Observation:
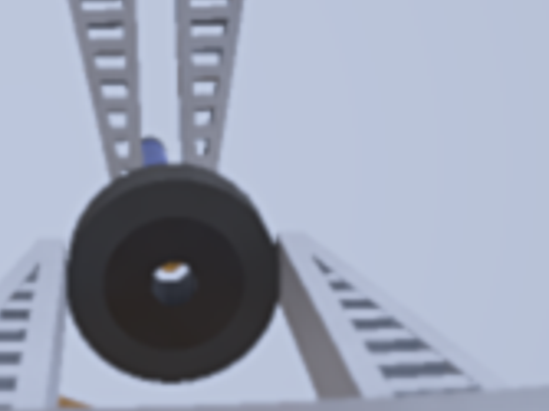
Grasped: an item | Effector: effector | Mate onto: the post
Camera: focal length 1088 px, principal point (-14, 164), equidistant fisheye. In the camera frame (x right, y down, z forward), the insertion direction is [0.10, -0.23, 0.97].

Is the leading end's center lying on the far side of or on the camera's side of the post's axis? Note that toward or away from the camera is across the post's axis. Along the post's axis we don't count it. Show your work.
Leading end at (169, 260), post at (170, 260)
Gap along the axis ≈ 64.4 mm
Pushed straight on, it lands at (152, 168)
Its miss has a component of 93.5 px towards the camera
Scale that way ≈ 4.37 px/mm
Offset = 93.5 / 4.37 = 21.4 mm
Answer: camera's side
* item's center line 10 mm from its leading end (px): (173, 281)
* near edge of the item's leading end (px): (151, 163)
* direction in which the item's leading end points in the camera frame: [0.10, -0.23, 0.97]
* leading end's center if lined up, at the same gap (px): (191, 379)
